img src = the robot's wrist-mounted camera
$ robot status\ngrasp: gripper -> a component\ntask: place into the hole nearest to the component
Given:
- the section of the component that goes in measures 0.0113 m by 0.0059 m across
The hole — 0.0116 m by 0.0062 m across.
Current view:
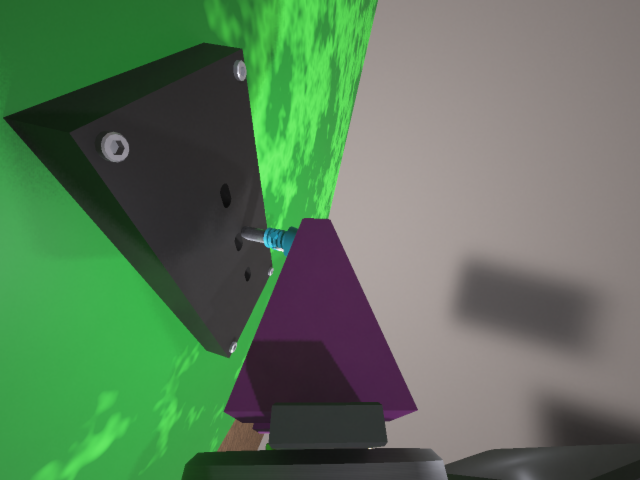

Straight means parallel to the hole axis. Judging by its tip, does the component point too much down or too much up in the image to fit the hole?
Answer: down

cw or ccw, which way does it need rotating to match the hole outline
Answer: cw

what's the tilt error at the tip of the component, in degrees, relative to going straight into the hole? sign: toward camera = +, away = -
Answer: -5°

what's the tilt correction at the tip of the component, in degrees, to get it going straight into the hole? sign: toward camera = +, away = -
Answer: +5°

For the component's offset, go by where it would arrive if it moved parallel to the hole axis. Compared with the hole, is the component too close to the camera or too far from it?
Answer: Too far

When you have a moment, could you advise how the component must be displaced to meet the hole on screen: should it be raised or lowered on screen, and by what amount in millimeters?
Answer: Lowered, 5.5 mm

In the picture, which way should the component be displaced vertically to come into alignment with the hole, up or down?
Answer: Down

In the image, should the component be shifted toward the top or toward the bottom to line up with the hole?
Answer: Toward the bottom

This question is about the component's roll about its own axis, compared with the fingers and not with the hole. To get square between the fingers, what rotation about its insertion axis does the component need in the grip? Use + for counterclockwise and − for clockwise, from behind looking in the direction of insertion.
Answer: -29°

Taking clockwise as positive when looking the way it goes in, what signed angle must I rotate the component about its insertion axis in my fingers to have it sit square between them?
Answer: 29°
